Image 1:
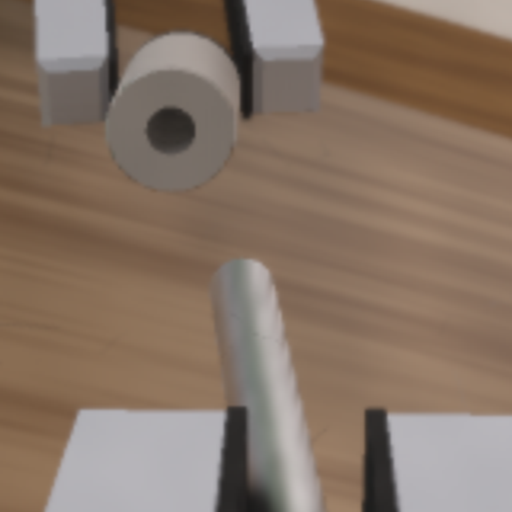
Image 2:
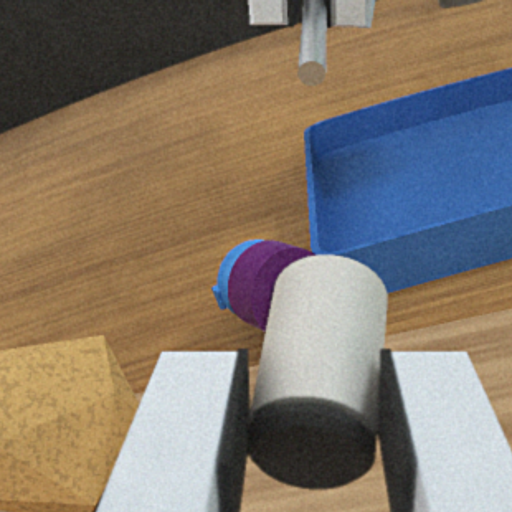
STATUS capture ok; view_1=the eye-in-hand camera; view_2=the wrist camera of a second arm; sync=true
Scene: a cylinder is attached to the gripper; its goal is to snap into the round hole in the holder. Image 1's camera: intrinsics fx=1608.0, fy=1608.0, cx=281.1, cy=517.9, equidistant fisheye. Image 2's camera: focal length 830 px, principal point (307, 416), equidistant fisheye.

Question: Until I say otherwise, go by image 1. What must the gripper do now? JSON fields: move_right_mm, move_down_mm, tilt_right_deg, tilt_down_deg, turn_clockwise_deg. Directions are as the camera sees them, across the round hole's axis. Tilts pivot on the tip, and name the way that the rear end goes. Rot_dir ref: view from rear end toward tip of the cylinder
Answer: {"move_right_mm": -10.2, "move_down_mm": 0.4, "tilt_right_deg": -5, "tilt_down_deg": -5, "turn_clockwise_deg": 0}
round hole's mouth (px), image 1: (170, 130)
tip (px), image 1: (241, 288)
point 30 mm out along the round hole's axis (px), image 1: (155, 191)
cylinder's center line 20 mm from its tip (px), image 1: (260, 388)
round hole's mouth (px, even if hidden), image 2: (330, 295)
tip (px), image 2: (311, 73)
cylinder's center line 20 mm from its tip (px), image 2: (313, 38)
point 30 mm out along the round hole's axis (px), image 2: (346, 176)
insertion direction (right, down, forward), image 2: [-0.11, 0.80, -0.59]
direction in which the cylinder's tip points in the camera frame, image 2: [-0.03, 0.75, -0.66]
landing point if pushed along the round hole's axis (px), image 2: (263, 289)
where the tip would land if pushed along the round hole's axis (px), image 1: (249, 127)
